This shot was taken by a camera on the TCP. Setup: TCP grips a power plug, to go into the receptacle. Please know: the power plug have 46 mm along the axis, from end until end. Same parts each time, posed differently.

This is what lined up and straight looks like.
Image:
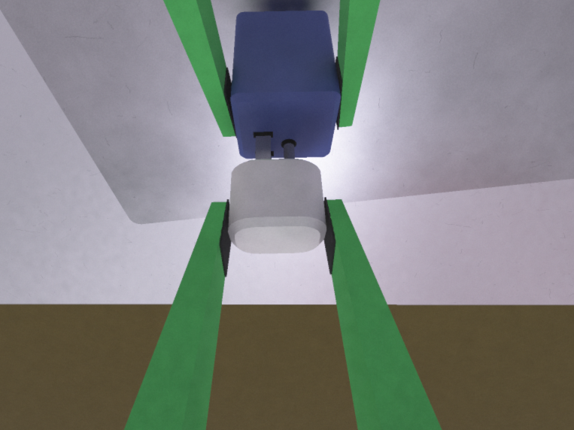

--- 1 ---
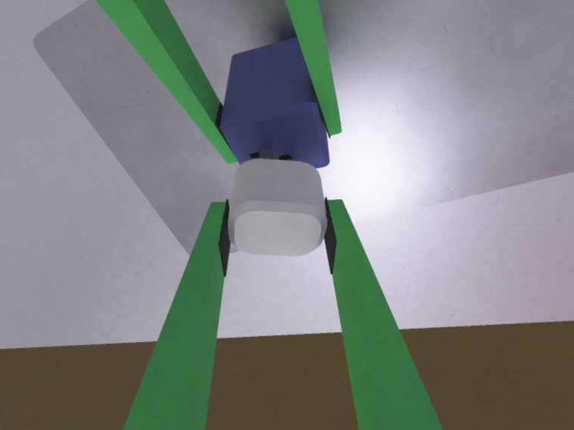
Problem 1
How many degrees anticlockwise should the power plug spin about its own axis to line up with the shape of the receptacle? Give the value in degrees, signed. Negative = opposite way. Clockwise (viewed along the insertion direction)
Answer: +21
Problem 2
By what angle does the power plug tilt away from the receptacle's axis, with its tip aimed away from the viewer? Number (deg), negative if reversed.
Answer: +10
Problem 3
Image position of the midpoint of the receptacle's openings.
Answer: (273, 162)
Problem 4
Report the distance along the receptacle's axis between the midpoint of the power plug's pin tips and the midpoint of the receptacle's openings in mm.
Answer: 1 mm
